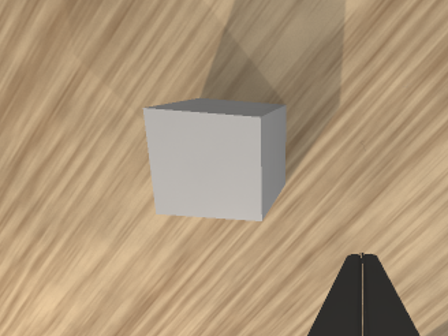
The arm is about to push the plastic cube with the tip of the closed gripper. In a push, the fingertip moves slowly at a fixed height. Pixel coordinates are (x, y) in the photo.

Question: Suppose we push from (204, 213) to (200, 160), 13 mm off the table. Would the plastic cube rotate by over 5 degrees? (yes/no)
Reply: yes
